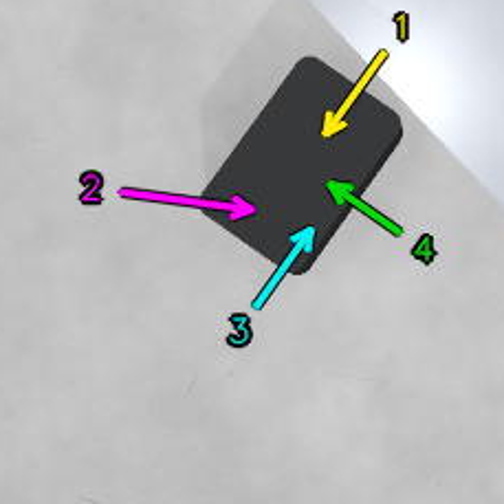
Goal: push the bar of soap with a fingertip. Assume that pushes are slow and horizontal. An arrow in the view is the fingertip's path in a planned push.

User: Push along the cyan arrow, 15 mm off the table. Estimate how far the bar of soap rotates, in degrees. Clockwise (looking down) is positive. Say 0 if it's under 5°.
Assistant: -24
